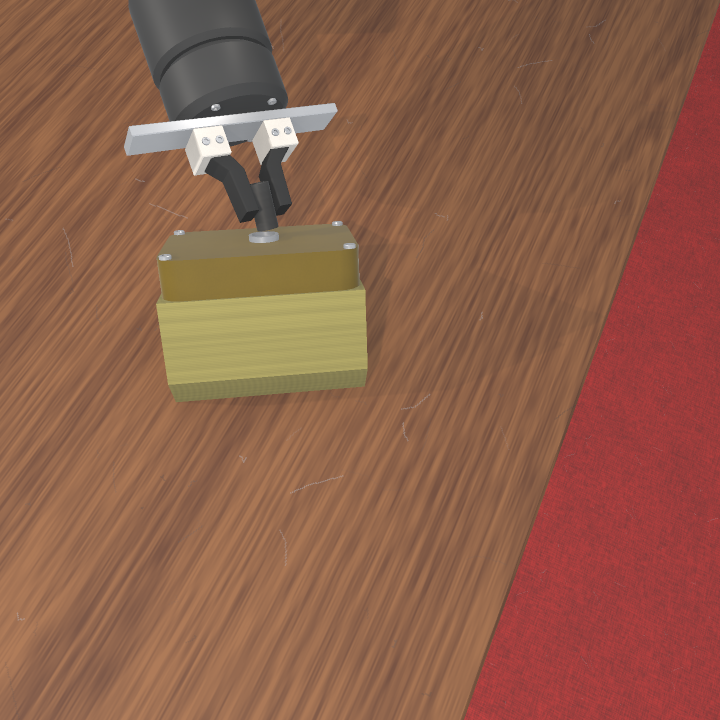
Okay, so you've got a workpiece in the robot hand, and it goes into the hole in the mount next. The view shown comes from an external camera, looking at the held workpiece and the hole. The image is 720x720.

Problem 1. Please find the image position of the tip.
(268, 228)

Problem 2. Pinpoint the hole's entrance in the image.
(263, 234)

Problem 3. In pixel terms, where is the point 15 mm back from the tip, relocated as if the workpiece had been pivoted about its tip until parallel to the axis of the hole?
(265, 202)

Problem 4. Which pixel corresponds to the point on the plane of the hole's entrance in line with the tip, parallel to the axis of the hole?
(268, 231)

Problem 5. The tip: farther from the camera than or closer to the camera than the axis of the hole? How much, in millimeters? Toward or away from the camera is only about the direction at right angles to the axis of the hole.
Unclear from this view: somewhere between 3 mm farther and 16 mm farther. I'd look again from closer, or from another side.

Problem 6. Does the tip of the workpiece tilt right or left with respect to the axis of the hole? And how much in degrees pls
8.7 degrees right
